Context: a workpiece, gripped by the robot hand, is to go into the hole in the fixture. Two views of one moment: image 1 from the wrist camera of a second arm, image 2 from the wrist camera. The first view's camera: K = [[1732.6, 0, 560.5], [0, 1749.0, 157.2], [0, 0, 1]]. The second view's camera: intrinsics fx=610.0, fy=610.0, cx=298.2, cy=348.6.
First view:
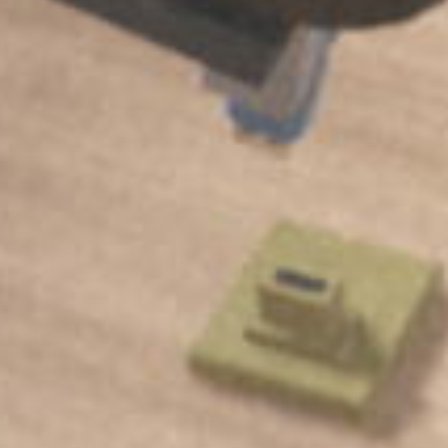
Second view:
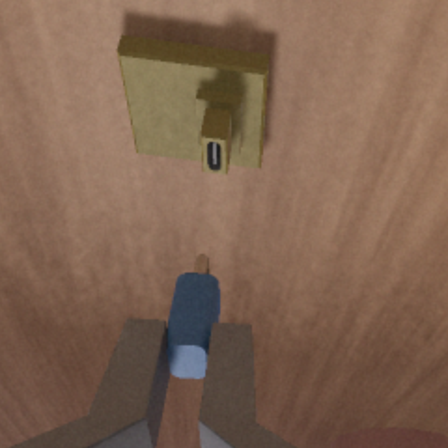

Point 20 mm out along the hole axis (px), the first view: x=289, y=182
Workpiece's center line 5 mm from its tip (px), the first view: x=266, y=123
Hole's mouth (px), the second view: x=214, y=156
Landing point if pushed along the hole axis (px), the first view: x=277, y=281
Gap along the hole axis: 26.8 mm
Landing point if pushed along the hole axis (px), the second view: x=219, y=167
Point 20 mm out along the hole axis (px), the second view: x=201, y=231
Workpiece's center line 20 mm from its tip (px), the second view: x=191, y=341
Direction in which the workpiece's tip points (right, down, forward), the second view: [0.01, -0.75, 0.66]
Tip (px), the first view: x=260, y=146
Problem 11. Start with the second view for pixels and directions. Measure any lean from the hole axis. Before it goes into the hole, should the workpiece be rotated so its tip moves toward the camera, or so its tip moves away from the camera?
It should be rotated so its tip moves toward the camera.
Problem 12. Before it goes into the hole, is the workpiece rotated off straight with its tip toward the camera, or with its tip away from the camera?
It's rotated with its tip away from the camera.
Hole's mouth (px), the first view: x=299, y=281
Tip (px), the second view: x=203, y=269
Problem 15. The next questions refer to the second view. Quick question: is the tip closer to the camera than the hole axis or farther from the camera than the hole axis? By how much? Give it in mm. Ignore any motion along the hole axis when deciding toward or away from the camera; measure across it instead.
Farther, 2.9 mm
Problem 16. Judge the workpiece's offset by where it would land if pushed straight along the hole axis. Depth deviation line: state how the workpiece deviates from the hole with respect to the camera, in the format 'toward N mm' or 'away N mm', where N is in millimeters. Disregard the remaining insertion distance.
away 2.9 mm
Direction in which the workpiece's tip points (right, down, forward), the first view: [-0.28, 0.61, 0.74]
